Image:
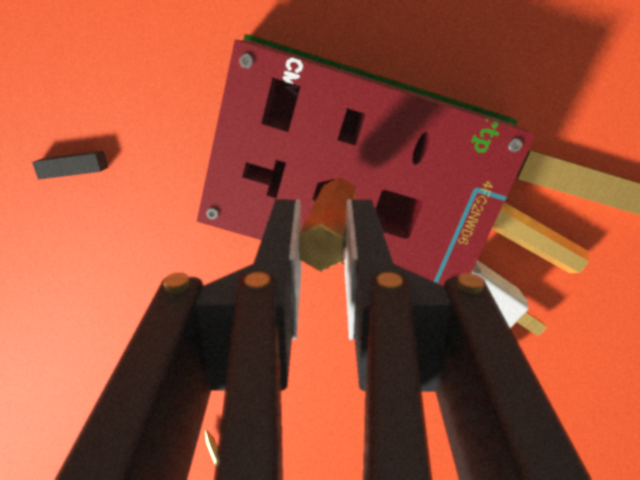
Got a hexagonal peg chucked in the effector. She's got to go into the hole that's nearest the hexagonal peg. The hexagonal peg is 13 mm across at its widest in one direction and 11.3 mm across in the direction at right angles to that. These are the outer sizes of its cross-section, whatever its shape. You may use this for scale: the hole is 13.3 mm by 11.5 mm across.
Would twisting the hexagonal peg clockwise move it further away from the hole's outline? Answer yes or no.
No
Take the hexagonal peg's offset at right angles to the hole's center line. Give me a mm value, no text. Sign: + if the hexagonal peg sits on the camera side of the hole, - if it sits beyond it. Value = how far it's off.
4
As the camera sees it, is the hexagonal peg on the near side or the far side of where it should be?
the near side
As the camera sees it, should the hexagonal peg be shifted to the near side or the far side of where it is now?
the far side
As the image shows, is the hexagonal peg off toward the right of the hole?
Yes
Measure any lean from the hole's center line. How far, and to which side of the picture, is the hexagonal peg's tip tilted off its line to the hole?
5° to the right
